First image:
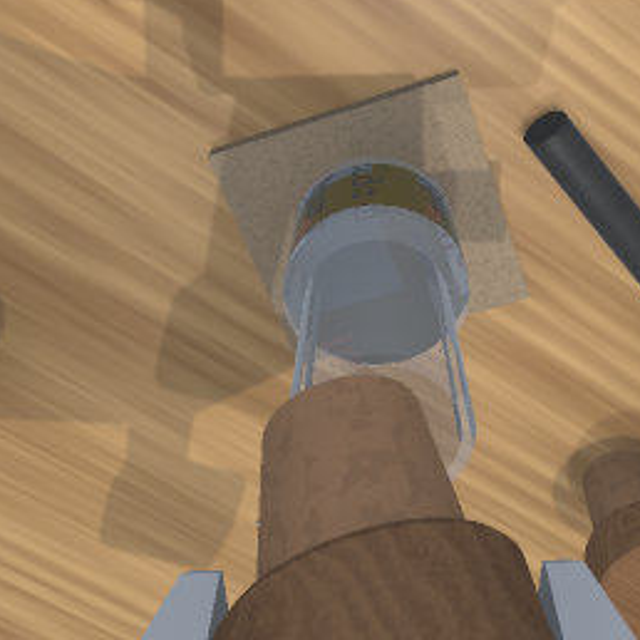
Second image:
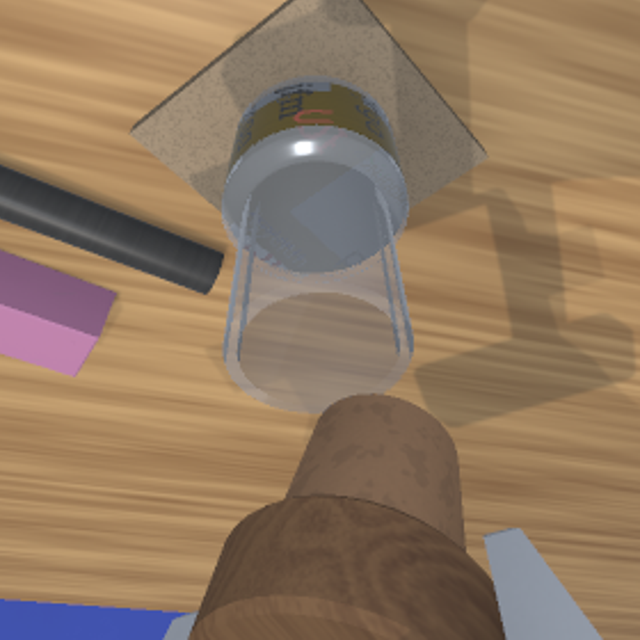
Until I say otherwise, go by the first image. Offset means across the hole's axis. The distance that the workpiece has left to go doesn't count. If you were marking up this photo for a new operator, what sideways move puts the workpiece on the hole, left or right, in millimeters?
Right, 6 mm
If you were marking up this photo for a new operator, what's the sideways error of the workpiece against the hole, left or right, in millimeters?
Left, 6 mm
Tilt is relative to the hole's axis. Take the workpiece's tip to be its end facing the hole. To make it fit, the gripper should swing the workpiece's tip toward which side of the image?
Right
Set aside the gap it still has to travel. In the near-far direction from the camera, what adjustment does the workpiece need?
Move it farther from the camera.
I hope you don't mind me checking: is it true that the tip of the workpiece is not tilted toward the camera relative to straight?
No
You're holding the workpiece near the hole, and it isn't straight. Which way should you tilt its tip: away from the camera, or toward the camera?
away
